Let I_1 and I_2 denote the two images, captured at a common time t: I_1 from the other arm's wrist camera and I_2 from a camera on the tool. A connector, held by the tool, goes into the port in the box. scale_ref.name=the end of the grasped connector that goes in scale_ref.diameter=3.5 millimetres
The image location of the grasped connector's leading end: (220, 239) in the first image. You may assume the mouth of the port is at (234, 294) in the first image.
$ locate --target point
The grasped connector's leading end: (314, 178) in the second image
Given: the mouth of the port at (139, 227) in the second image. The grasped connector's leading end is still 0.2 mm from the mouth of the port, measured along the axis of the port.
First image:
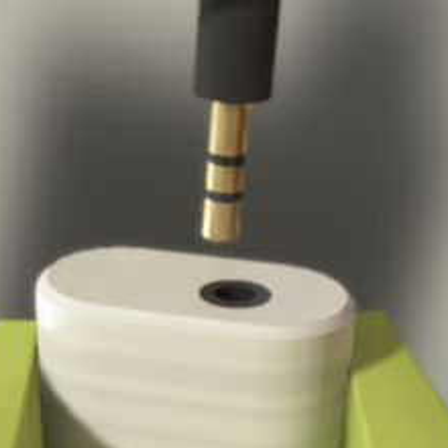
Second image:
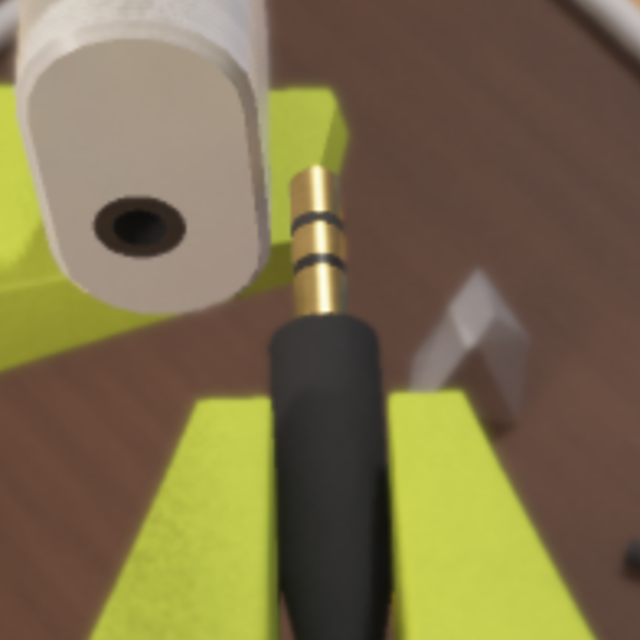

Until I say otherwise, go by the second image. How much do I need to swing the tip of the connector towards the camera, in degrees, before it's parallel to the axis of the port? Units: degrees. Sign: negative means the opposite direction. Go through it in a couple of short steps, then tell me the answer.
If it were straight, the connector would be seen about 48° from end-on
It's seen about 50° from end-on
Its tail end leans 50 - 48 = 2° away from the camera, so its tip points towards the camera
So: -2
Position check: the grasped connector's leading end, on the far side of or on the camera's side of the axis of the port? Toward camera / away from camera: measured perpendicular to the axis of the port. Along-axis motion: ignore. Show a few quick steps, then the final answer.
The second image: tip at (314, 178), port at (139, 227)
The first image: tip at (220, 239), port at (234, 294)
Let g be the gap along the axis, d the offset away from the second image's camera, and s the offset to the right in the second image
s ≈ 12.2 mm
In the second image it looks -3.7 mm out along the axis: 0.76 g + 0.65 d - 0.03 s = -3.7
In the first image it looks -1.8 mm across the axis (right is positive): 0.96 d + 0.27 s = -1.8
Solving: g = 0.2 mm, d = -5.3 mm
So: Camera's side
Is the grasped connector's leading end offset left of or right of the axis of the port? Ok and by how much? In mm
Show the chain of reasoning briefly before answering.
Tip at (314, 178), port at (139, 227)
Gap along the axis ≈ 0.2 mm
Pushed straight in, it lands at (314, 176)
Its miss has a component of 174.7 px right
Scale that way ≈ 14.34 px/mm
Offset = 174.7 / 14.34 = 12.2 mm
So: 12.2 mm right
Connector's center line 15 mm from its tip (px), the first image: (233, 82)
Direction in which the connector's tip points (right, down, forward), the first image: [-0.05, 0.85, 0.52]
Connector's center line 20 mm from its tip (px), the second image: (328, 422)
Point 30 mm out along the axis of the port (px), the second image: (131, 591)
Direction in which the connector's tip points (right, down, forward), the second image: [-0.03, -0.91, 0.42]
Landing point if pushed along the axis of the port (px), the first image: (220, 241)
